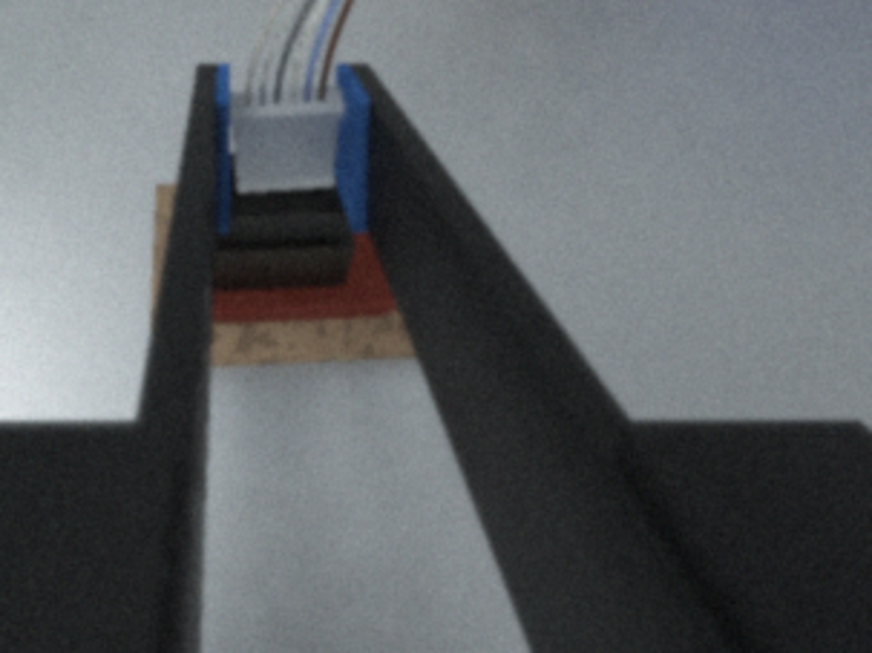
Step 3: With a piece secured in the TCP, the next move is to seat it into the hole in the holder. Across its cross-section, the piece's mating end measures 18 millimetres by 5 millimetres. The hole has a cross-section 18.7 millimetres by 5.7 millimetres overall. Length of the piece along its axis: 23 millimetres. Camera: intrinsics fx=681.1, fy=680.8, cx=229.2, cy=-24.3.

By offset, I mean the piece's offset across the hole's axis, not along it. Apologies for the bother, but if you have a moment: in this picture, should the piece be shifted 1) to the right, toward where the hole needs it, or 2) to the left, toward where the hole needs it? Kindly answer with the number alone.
2

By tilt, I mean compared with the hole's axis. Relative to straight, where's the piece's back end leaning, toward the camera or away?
It's leaning away from the camera.

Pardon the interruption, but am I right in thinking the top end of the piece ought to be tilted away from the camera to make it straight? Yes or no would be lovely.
No

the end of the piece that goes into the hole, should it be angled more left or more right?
left
